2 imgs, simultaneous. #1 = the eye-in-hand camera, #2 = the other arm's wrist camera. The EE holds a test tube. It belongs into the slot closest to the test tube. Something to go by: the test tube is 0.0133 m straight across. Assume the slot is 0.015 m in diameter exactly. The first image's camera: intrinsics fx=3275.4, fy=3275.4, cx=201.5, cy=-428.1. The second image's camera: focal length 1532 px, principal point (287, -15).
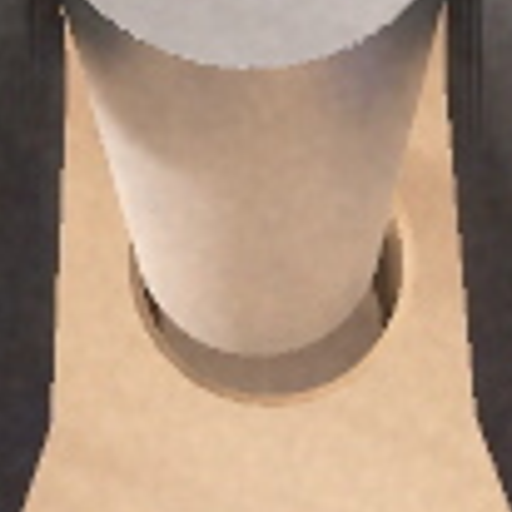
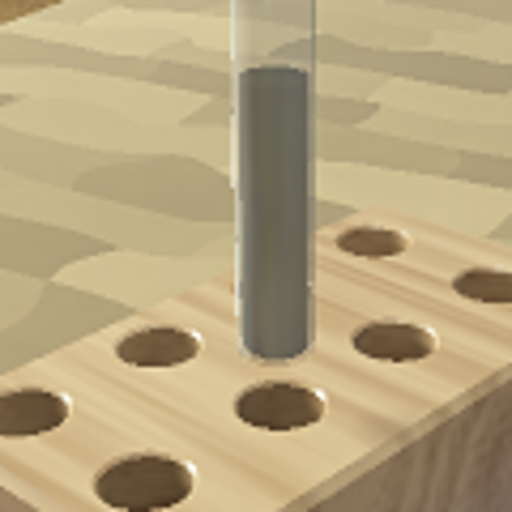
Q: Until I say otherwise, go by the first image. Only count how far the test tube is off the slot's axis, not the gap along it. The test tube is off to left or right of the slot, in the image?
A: Left
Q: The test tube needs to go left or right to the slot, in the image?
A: Right
